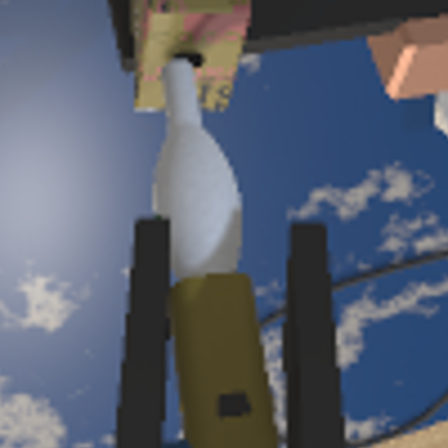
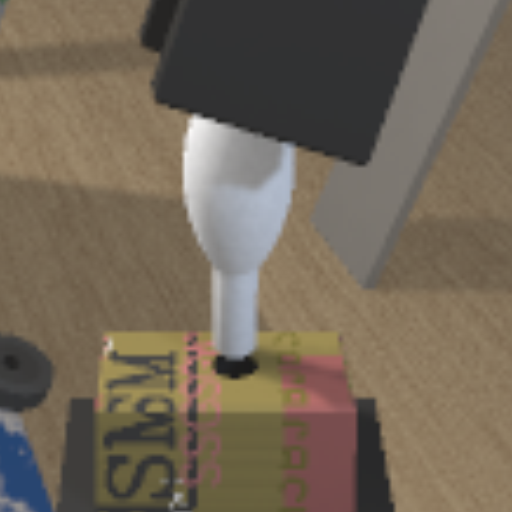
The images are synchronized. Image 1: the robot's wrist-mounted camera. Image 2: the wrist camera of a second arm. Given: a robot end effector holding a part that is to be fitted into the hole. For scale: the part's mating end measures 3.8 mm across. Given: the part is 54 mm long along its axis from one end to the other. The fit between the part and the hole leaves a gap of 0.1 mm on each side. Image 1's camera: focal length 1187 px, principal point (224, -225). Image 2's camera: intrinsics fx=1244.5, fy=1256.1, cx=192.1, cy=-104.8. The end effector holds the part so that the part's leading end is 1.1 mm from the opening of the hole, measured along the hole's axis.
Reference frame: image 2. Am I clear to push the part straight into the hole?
No. Swing the part's tail end 5 degrees to the far side, pivoting on its tip. Move the part 1.4 mm to the near side. Then push it straight in.
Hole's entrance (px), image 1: (188, 60)
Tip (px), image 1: (176, 68)
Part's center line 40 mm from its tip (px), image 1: (230, 434)
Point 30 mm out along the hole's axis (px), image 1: (201, 318)
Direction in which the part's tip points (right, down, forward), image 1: [-0.16, -0.69, 0.70]
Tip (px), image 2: (234, 344)
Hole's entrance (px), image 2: (234, 364)
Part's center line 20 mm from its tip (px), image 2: (238, 143)
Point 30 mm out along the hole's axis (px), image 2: (237, 39)
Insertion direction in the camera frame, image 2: [0.00, 0.97, 0.22]
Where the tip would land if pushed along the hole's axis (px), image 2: (234, 355)
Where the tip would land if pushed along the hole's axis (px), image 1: (176, 60)
